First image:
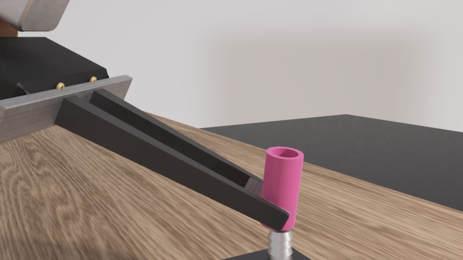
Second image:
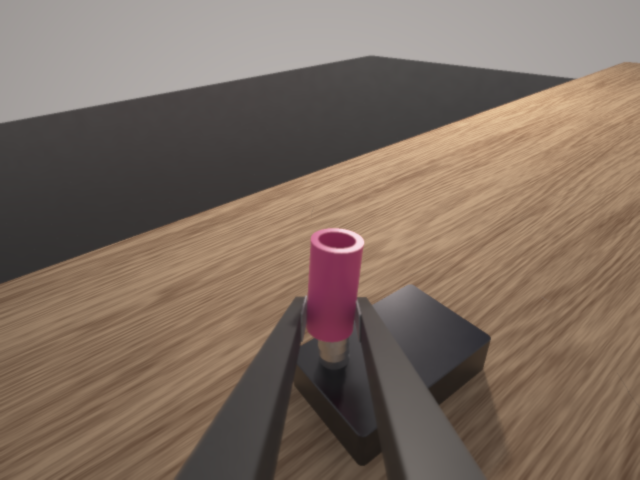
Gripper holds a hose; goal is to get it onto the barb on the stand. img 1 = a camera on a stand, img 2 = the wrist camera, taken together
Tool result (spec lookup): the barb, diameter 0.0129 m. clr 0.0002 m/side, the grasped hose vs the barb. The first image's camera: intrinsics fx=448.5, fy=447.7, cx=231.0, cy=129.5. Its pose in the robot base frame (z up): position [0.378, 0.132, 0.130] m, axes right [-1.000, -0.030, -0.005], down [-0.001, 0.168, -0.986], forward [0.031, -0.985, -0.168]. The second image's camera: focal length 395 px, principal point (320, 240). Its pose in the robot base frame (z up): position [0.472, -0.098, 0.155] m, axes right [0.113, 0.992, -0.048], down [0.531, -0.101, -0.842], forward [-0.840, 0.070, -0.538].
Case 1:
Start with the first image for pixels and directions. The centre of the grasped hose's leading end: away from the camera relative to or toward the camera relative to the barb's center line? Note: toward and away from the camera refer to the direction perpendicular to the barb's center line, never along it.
Away
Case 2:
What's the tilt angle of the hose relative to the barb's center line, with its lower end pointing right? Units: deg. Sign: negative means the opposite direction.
-6
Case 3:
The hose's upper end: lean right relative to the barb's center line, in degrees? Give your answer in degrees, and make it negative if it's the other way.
6
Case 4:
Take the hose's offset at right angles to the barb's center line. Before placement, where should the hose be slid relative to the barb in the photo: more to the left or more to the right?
It should be slid more to the right.
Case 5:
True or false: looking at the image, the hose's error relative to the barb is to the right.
False
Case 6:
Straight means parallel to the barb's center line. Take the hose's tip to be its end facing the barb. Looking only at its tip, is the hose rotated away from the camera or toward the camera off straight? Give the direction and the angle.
Away from the camera, 6°
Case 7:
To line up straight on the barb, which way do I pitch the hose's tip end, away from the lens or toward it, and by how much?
Toward the lens, 6°
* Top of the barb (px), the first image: (280, 229)
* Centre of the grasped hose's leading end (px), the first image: (276, 221)
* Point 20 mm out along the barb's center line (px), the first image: (281, 191)
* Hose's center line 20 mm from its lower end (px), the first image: (281, 186)
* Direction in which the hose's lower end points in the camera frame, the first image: [-0.08, 0.96, 0.29]
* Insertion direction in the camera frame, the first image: [0.00, 0.99, 0.17]
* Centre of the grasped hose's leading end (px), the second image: (329, 326)
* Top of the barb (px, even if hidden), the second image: (333, 328)
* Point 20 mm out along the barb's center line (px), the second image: (331, 289)
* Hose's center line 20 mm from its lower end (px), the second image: (333, 283)
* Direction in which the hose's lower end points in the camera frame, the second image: [-0.06, 0.89, 0.45]
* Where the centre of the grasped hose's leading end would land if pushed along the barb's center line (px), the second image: (329, 332)
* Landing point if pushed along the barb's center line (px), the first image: (276, 228)
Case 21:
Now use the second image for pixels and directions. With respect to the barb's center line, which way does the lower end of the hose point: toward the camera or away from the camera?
Toward
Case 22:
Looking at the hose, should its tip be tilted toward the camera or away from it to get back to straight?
away
